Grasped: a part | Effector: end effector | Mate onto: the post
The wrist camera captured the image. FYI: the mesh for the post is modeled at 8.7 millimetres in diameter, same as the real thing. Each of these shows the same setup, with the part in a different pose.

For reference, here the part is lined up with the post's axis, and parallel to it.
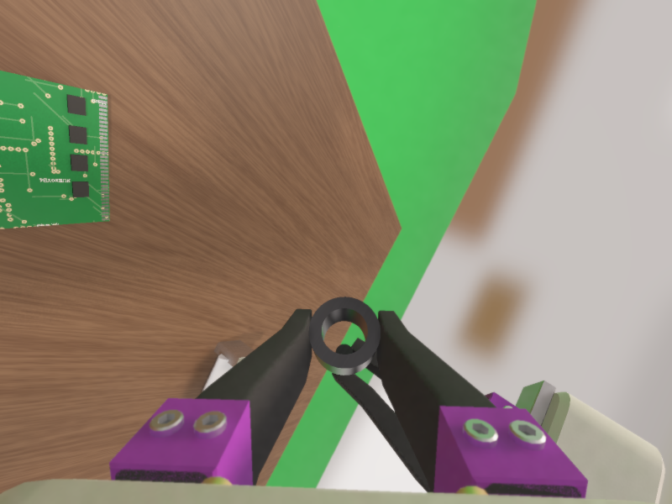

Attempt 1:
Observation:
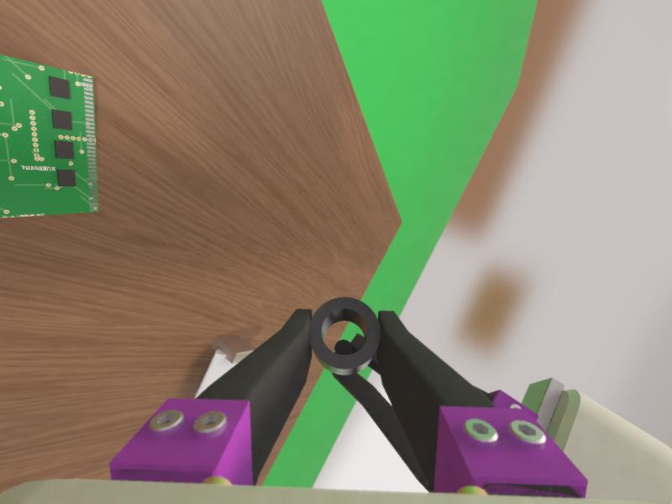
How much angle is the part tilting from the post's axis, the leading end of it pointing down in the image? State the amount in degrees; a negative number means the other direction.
0

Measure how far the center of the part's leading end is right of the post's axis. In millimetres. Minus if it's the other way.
0.4

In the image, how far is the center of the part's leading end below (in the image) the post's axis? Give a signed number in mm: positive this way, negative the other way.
0.0

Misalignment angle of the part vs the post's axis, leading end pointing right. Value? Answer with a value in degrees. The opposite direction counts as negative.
0

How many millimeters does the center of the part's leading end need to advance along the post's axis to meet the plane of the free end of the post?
Hard to tell from nearly end-on: about 6 to 22 mm. A side view would help.

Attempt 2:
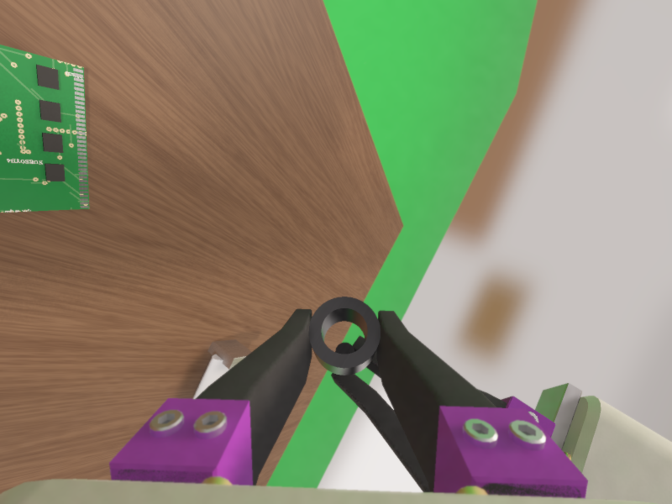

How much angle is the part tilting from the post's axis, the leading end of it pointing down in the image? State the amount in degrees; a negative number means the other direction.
0

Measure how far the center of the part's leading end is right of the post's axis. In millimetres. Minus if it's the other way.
-0.1

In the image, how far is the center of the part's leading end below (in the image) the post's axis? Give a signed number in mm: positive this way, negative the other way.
-2.8

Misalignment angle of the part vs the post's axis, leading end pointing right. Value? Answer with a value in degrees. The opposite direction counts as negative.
0

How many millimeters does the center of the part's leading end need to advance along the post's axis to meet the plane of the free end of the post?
Hard to tell from nearly end-on: about 0 to 14 mm. A side view would help.

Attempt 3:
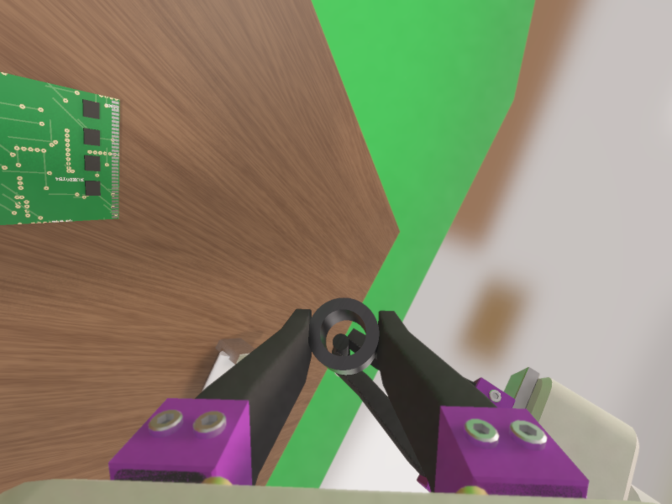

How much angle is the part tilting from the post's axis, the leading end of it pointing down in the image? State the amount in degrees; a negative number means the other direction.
-4

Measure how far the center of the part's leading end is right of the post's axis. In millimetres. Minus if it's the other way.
2.6

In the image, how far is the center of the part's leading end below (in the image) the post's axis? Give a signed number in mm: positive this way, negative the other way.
7.2

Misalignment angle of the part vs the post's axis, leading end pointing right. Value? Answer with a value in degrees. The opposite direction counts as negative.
5

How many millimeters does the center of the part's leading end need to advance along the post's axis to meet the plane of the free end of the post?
Hard to tell from nearly end-on: about 19 to 36 mm. A side view would help.

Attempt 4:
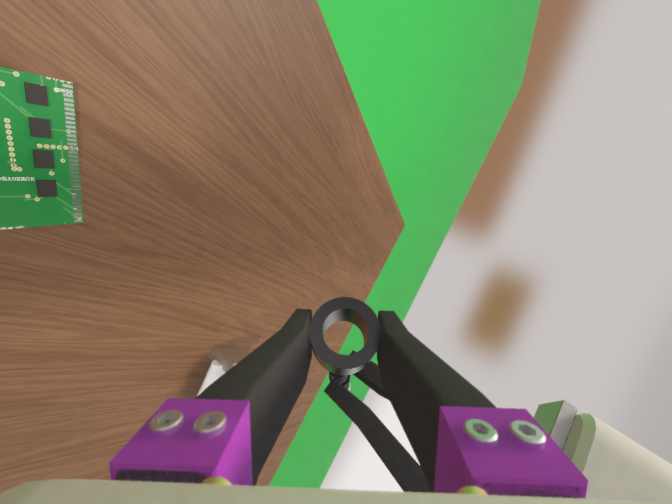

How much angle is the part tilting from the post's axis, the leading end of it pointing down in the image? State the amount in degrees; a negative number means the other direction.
0

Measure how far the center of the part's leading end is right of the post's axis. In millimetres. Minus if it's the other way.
2.8

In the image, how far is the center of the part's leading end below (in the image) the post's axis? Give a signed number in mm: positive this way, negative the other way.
-9.4

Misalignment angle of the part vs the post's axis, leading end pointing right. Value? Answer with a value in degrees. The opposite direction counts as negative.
-4

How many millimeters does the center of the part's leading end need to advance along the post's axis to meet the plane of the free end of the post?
Hard to tell from nearly end-on: about 1 to 16 mm. A side view would help.

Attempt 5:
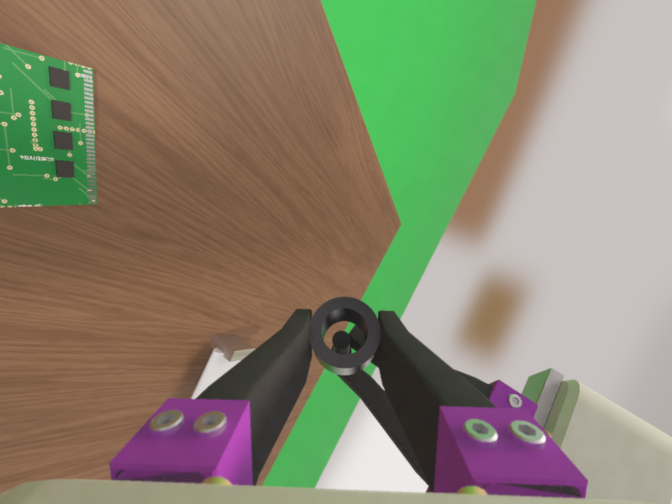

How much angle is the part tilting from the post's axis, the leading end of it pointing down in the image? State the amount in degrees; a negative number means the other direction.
0

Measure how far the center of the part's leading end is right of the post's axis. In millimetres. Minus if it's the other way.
1.3

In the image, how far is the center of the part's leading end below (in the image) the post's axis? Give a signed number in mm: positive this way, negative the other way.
3.9

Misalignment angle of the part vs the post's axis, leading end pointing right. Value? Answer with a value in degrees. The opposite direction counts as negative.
0

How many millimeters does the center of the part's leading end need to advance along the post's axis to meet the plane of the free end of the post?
Hard to tell from nearly end-on: about 3 to 19 mm. A side view would help.

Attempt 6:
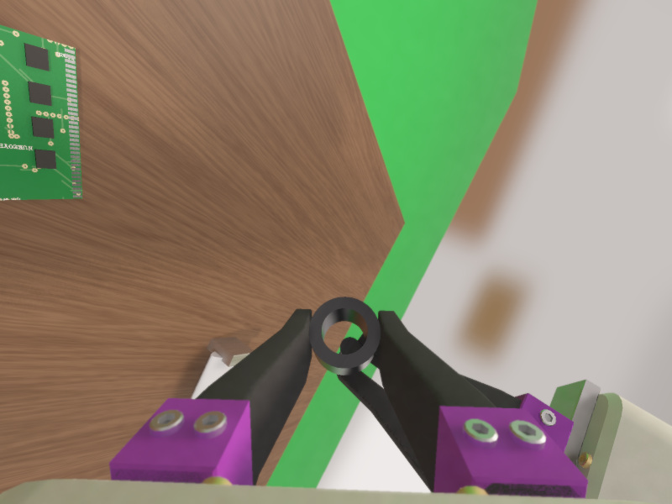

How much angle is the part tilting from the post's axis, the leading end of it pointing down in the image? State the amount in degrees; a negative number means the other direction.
0

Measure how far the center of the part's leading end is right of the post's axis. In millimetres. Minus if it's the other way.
-2.4

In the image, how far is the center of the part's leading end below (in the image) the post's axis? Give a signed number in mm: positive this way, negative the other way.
-2.4

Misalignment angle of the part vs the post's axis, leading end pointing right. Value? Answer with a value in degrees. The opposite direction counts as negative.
0

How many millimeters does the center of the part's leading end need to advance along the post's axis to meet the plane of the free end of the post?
Hard to tell from nearly end-on: about 0 to 6 mm. A side view would help.
